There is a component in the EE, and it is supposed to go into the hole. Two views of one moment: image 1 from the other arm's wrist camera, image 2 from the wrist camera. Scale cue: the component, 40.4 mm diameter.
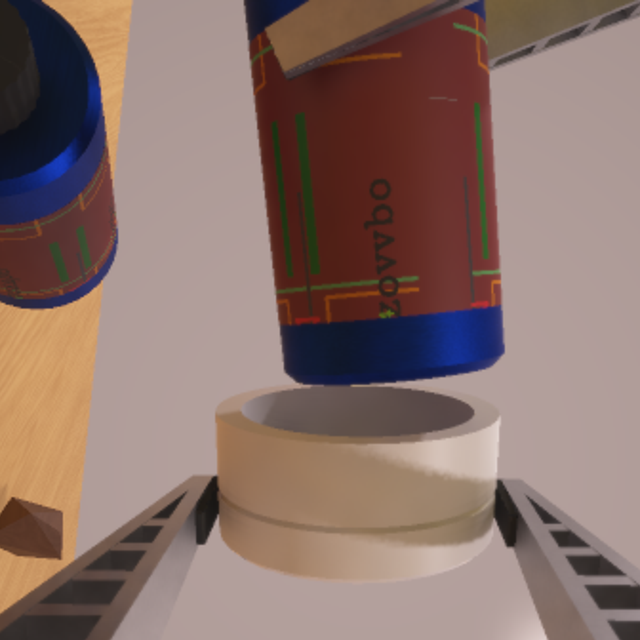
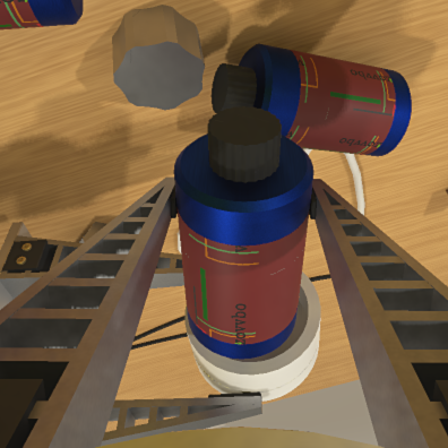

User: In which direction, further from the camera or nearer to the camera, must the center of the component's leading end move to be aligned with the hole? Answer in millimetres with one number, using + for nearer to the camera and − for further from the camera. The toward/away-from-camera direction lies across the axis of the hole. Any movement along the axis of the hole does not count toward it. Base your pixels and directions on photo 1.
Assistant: -3.2
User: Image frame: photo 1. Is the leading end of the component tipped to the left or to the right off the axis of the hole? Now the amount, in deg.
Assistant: Right, 6.1°
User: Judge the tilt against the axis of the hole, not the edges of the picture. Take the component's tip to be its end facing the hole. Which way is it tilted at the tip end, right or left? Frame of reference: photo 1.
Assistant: right
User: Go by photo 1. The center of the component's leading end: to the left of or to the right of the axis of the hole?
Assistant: Right
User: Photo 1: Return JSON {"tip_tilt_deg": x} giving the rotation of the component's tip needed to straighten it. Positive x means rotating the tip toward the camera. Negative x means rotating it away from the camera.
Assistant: {"tip_tilt_deg": -4.8}
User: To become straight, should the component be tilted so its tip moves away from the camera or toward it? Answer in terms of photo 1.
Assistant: It should be tilted so its tip moves away from the camera.
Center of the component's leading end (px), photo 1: [394, 371]
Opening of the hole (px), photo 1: [358, 407]
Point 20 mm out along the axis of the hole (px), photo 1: [359, 301]
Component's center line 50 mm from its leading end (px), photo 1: [370, 83]
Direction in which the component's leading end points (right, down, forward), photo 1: [0.09, 0.98, 0.20]
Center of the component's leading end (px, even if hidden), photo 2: [242, 313]
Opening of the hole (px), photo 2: [252, 308]
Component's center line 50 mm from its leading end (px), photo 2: [243, 213]
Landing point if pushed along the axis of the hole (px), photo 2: [243, 324]
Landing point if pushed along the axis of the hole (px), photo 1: [393, 412]
